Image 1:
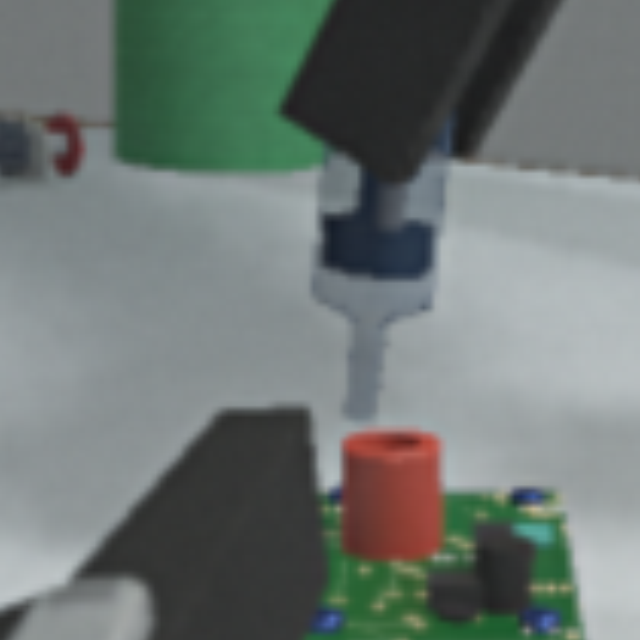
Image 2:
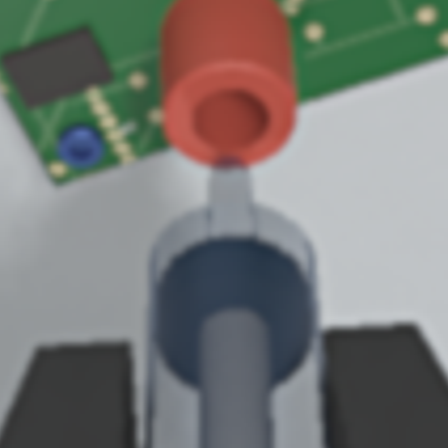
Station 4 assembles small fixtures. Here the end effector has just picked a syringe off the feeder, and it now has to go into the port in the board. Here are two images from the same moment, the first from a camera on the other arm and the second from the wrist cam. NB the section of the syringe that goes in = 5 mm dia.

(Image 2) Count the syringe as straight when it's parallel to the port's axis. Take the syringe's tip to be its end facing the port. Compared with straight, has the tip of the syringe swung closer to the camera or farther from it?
farther
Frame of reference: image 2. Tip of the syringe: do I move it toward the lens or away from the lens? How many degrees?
Toward the lens, 5°
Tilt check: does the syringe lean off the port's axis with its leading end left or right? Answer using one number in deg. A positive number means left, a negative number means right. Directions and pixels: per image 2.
-1
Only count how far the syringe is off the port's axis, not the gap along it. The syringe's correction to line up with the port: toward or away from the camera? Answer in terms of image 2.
Toward
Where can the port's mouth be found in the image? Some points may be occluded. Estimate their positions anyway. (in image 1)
[392, 441]
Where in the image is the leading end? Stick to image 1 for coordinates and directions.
[360, 419]
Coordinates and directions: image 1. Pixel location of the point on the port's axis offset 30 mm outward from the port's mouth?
[394, 217]
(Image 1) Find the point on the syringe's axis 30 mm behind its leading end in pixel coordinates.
[382, 196]
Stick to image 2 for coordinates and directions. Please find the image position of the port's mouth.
[230, 120]
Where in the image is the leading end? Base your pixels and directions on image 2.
[230, 172]
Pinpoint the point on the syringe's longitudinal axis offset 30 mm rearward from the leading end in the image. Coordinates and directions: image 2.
[235, 362]
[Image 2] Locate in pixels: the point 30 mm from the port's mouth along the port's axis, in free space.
[245, 326]
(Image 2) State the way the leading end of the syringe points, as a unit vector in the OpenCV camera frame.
[-0.03, -0.61, 0.79]
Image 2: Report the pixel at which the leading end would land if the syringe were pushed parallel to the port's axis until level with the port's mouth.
[229, 156]
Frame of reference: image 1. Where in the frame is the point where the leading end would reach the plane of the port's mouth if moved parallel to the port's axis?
[359, 437]
